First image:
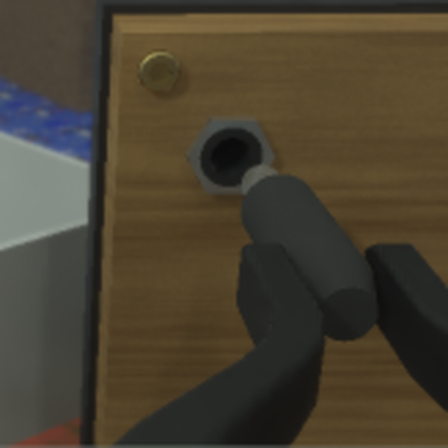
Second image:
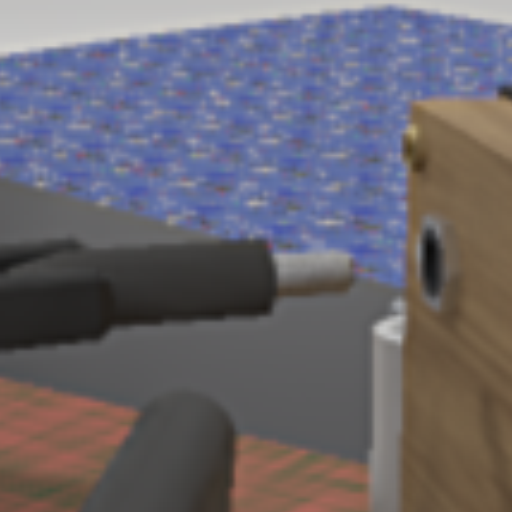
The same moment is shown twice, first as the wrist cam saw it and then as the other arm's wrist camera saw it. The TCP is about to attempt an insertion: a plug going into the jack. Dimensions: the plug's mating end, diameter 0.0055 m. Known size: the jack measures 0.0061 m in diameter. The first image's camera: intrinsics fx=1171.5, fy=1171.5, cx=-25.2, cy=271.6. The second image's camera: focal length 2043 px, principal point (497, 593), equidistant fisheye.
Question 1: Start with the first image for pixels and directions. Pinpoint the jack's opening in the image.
(231, 157)
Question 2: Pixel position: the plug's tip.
(259, 181)
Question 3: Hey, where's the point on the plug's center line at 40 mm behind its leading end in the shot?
(340, 302)
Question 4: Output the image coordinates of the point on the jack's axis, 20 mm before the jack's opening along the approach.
(260, 203)
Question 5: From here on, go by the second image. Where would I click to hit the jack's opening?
(431, 263)
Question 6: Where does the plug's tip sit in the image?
(351, 271)
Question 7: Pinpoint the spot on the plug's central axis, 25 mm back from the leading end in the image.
(155, 284)
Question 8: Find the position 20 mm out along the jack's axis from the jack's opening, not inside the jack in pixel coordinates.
(279, 272)
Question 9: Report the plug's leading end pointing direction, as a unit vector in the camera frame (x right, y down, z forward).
[0.94, -0.10, 0.33]
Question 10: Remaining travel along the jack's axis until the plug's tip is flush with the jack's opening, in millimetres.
11 mm
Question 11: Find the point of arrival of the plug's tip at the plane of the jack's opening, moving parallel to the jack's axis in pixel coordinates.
(435, 266)
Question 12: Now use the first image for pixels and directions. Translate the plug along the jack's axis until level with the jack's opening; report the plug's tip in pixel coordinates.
(243, 157)
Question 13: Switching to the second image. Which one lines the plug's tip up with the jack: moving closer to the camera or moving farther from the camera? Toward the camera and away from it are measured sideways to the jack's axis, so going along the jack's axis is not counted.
farther
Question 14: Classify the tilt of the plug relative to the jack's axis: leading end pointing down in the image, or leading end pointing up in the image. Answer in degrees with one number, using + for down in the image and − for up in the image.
0
